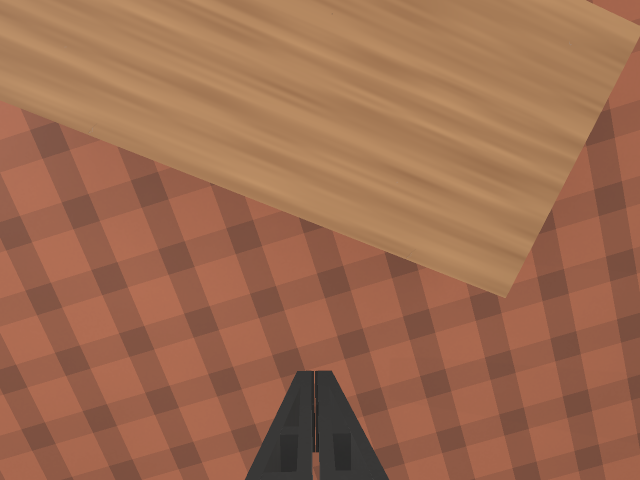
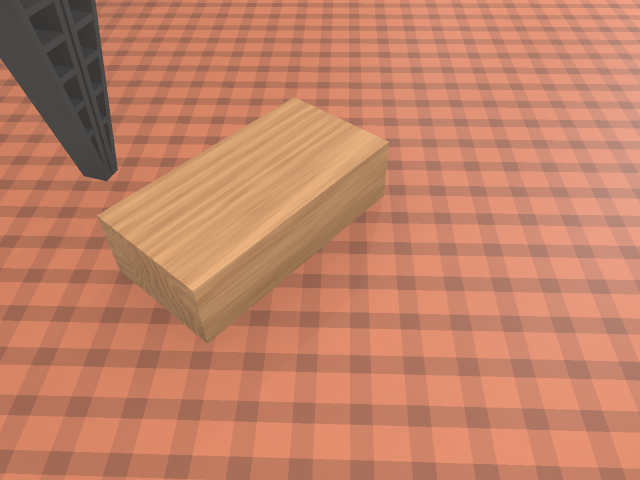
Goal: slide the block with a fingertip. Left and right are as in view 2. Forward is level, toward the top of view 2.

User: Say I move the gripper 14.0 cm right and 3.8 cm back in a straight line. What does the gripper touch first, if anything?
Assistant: The block
